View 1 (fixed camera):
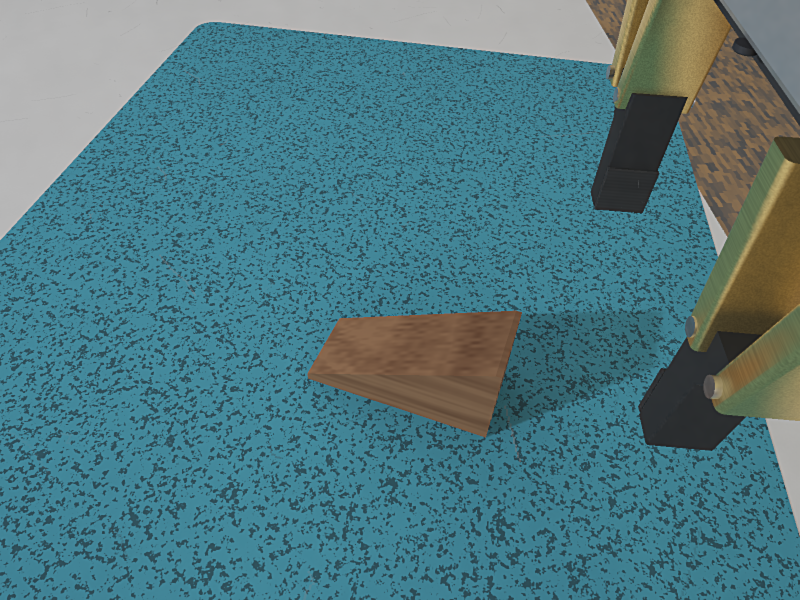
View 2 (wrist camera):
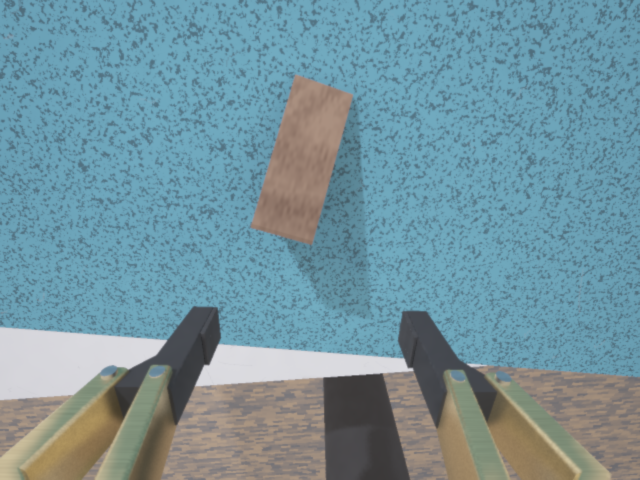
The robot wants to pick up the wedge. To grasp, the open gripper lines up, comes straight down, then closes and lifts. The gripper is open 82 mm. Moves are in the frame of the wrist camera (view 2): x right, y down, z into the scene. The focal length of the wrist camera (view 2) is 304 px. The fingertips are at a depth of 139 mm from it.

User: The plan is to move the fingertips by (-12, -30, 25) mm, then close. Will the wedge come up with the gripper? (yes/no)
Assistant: no

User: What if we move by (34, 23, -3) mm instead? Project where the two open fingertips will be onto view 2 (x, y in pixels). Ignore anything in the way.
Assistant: (294, 376) and (477, 379)

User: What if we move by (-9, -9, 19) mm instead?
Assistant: (213, 295) and (371, 298)

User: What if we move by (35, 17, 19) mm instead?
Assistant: (300, 345) and (458, 348)
